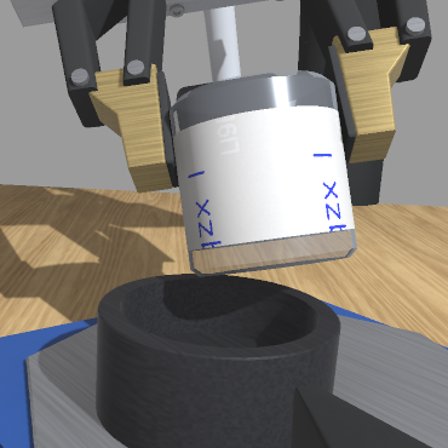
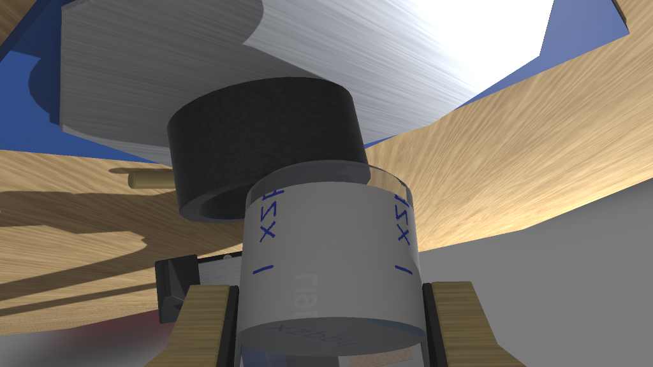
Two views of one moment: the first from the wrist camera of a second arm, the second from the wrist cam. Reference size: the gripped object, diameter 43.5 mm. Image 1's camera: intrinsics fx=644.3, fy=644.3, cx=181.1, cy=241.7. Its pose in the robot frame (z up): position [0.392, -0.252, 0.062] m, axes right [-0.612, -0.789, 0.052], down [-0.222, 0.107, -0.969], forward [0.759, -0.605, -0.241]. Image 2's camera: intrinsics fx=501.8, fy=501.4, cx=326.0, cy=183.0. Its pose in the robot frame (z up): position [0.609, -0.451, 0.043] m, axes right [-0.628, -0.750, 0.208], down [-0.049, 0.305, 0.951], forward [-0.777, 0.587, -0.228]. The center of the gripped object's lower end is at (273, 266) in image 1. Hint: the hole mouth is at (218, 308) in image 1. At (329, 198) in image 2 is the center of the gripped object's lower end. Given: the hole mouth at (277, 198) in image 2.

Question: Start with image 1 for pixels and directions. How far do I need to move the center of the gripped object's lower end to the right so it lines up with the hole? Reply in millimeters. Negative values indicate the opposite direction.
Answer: -12.8

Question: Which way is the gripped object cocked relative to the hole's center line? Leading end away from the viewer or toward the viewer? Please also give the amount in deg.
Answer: Toward, 14°

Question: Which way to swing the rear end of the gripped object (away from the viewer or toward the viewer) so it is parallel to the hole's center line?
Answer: Toward

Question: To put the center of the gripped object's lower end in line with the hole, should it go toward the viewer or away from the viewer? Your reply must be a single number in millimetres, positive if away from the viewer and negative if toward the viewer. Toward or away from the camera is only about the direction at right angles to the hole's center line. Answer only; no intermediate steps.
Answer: -18.0

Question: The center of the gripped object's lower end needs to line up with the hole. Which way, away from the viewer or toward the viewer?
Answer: Toward

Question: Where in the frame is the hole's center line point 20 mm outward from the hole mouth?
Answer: (224, 226)

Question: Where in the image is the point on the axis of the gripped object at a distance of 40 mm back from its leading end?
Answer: (252, 116)

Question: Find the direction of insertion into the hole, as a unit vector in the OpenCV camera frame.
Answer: [-0.05, 0.97, 0.24]

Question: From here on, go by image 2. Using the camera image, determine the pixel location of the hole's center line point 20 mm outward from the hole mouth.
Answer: (290, 264)

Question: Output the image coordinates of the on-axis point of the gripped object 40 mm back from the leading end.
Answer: (331, 354)

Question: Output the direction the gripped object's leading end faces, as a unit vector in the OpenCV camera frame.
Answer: [-0.01, -0.88, 0.48]

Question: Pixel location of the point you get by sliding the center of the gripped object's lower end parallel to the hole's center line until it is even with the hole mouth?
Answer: (324, 175)

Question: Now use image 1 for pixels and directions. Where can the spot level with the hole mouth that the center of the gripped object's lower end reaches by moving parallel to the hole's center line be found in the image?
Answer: (271, 290)

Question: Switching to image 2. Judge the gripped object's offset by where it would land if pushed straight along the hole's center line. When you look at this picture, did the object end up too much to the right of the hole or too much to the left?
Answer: right

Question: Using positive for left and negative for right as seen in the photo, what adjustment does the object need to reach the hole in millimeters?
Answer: +14.2 mm
